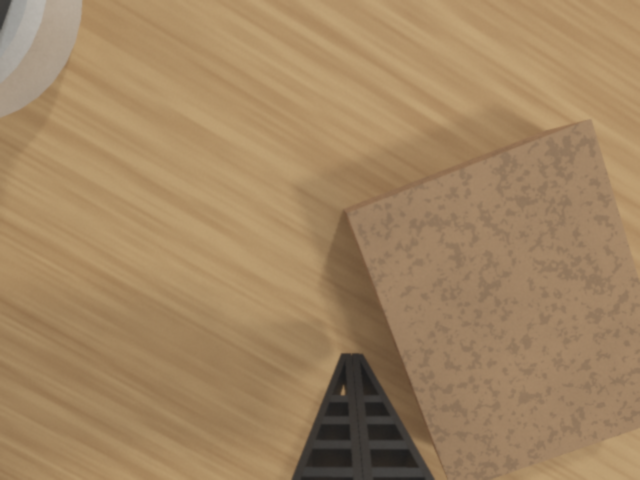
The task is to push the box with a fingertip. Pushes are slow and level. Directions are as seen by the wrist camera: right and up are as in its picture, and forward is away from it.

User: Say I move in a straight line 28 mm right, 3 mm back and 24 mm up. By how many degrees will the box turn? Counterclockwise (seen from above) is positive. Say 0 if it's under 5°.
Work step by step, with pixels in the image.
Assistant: The push goes from (351, 365) to (436, 297).
In the image, it goes mostly right.
The center of mass is at (501, 305).
The push's line passes above the center of mass.
Pushing right, above the center of mass, turns it clockwise.
Answer: -14

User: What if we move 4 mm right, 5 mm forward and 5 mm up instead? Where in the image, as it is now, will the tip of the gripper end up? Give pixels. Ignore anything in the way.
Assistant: (360, 347)

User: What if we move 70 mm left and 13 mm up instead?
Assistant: (145, 327)
